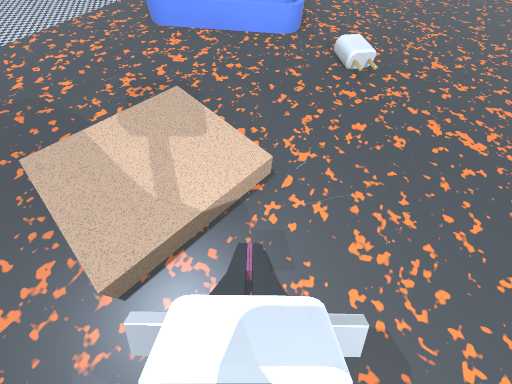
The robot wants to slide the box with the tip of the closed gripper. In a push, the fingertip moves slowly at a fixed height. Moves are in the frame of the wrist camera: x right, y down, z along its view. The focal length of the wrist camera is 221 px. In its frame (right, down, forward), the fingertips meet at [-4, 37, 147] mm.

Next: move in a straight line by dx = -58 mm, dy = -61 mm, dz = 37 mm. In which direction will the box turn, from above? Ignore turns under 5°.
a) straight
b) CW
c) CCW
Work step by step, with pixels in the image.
The push goes from [249, 247] to [181, 162].
In the image, it goes mostly up.
The center of mass is at [154, 166].
The push's line passes right of the center of mass.
Pushing up, right of the center of mass, turns it counterclockwise.
Answer: c
